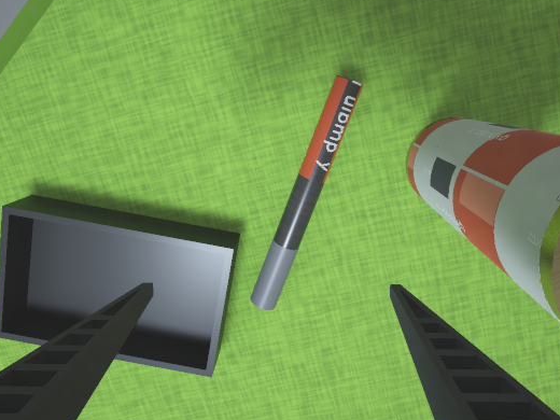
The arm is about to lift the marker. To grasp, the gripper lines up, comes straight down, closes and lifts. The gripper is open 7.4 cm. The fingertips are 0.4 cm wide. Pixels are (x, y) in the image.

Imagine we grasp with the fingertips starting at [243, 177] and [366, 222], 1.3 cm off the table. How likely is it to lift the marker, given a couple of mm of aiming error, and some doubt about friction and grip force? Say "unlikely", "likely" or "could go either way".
could go either way
